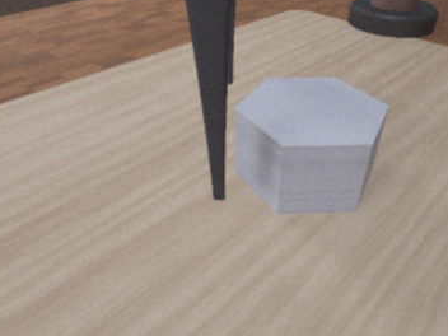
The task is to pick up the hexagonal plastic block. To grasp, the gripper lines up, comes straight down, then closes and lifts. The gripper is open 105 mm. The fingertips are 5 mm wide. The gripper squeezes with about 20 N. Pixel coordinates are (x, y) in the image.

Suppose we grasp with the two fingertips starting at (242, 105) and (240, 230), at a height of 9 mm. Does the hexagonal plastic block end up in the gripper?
No
